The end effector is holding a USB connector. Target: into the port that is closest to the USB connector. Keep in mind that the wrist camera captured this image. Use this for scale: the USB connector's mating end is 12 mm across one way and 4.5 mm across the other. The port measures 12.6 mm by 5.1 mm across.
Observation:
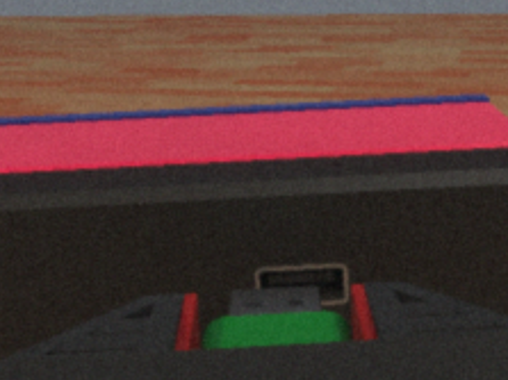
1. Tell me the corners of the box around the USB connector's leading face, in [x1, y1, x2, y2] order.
[230, 284, 319, 322]

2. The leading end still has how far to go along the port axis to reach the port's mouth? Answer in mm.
11.1 mm

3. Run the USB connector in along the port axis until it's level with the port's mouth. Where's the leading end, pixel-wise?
(273, 273)

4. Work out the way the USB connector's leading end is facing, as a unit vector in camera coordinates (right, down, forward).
[-0.04, -0.05, 1.00]

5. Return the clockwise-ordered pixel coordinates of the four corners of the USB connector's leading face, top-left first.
(230, 289), (318, 284), (319, 317), (231, 322)

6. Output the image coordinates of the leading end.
(274, 303)

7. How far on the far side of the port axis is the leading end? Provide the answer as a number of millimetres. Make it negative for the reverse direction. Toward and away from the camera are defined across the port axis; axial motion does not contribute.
-2.4

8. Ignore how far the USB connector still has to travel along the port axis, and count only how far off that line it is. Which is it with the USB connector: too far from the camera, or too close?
Too close to the camera, 2.4 mm.
